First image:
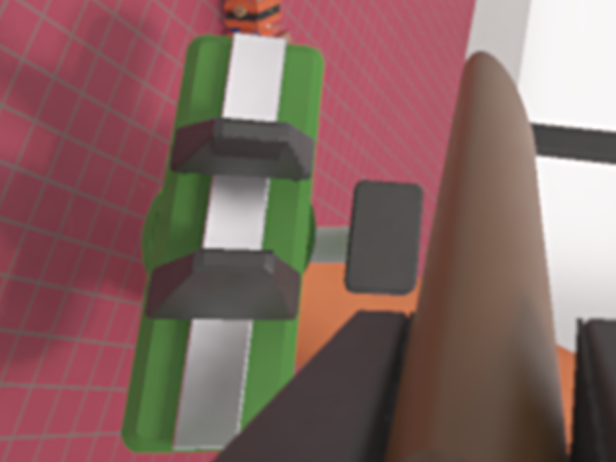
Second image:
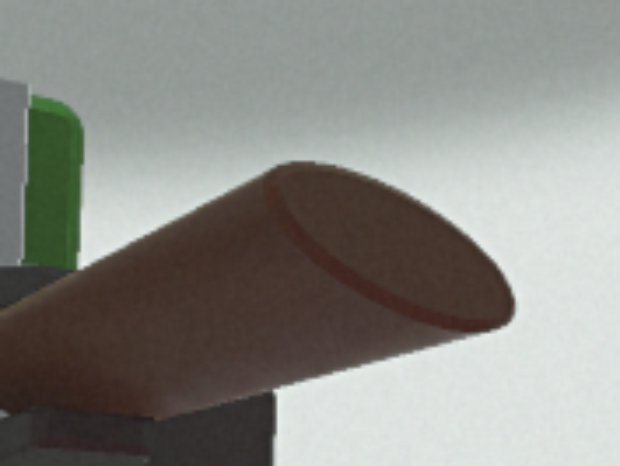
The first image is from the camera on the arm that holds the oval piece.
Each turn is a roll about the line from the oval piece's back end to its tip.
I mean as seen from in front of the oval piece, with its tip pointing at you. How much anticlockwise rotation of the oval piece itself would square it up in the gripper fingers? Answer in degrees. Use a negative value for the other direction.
16
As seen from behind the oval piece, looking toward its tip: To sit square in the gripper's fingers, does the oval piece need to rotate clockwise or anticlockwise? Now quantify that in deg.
16° clockwise
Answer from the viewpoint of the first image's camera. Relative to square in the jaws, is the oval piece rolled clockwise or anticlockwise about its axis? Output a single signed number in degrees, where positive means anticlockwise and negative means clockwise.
16
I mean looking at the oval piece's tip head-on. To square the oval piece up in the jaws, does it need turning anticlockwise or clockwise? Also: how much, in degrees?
16° anticlockwise
